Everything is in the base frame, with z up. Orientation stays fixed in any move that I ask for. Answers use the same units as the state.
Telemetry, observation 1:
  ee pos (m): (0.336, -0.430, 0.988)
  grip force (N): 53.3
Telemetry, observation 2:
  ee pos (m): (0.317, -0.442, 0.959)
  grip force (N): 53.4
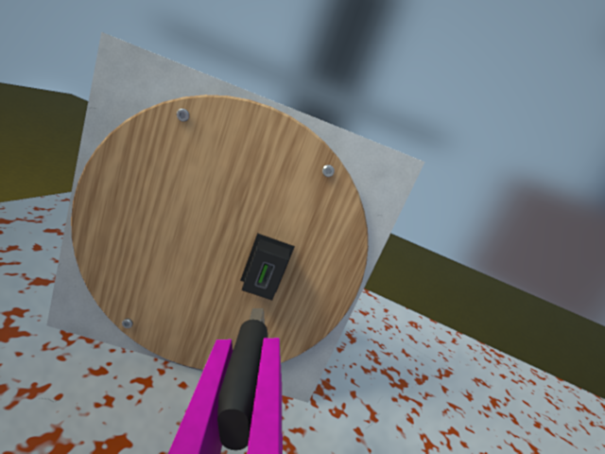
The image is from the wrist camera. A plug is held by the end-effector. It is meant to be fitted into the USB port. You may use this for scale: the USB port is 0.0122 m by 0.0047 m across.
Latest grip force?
53.4 N
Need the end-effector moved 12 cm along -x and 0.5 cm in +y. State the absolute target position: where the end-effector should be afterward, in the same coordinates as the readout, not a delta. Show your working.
Now at (0.317, -0.442, 0.959)
Move by (-0.120, 0.005, 0.000)
x: 0.317 - 0.120 = 0.197
y: -0.442 + 0.005 = -0.437
z: 0.959 + 0.000 = 0.959
=> (0.197, -0.437, 0.959)
